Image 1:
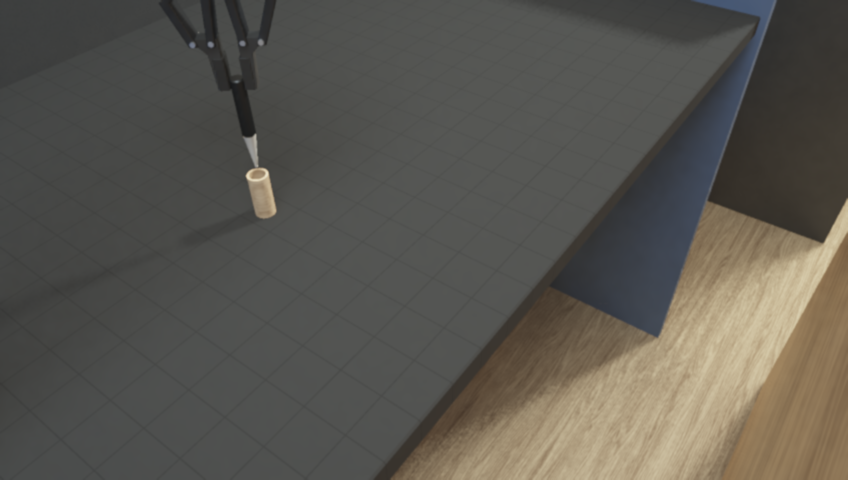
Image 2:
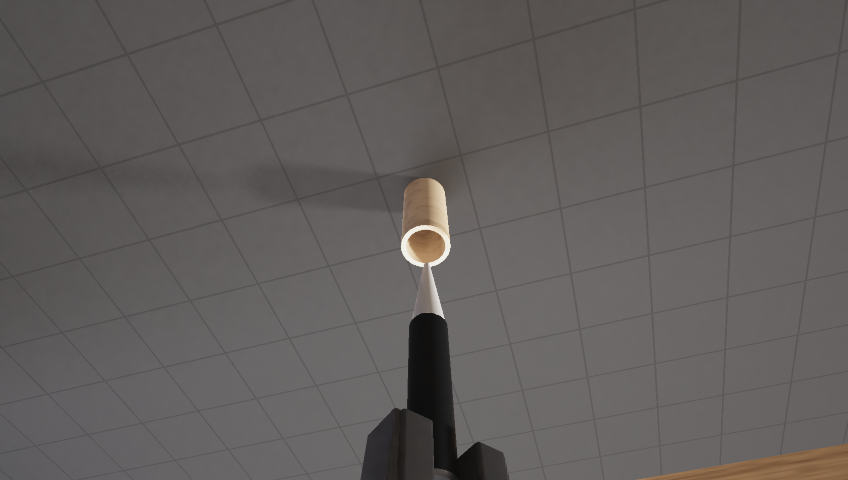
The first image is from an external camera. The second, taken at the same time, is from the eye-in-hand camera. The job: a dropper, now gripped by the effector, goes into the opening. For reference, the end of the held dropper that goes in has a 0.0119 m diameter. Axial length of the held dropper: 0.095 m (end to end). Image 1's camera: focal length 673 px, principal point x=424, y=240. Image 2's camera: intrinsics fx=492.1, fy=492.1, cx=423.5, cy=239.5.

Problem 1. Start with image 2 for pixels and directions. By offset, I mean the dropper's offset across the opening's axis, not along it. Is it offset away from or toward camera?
Away
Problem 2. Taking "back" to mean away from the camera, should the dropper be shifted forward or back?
forward
